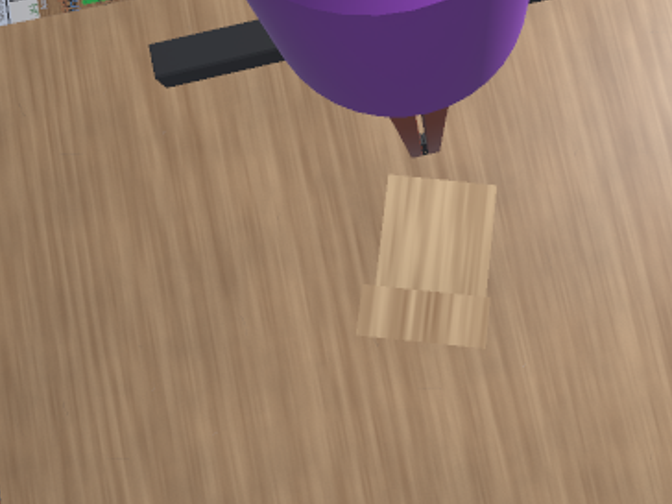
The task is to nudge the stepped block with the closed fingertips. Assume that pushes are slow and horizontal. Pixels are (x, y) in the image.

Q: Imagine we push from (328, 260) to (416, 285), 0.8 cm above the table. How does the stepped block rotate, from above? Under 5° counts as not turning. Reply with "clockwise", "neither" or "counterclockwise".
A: neither
